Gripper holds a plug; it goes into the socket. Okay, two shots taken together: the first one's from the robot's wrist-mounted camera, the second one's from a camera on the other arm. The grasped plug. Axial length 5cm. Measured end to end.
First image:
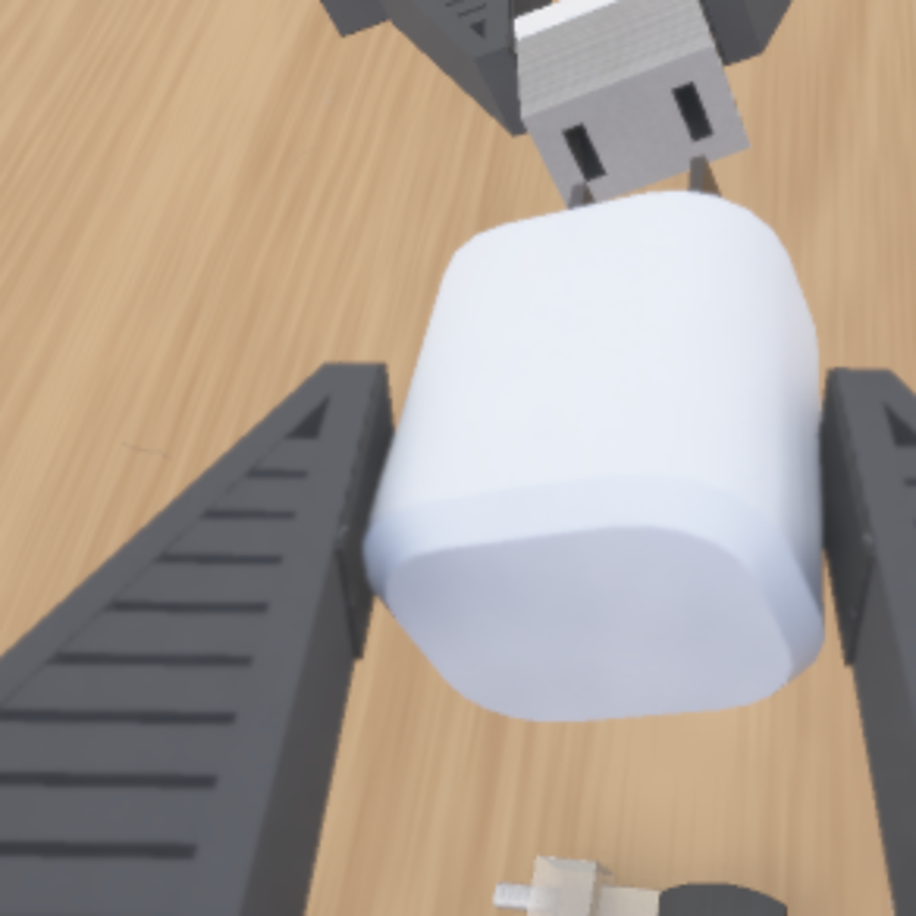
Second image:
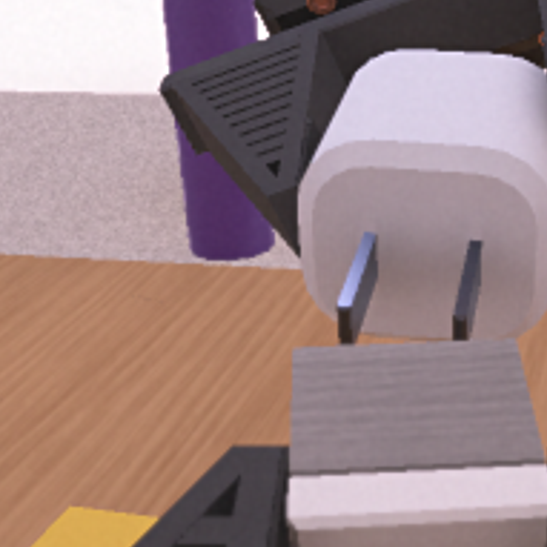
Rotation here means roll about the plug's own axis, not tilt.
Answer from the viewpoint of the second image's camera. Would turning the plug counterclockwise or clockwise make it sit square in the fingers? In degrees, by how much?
21° counterclockwise
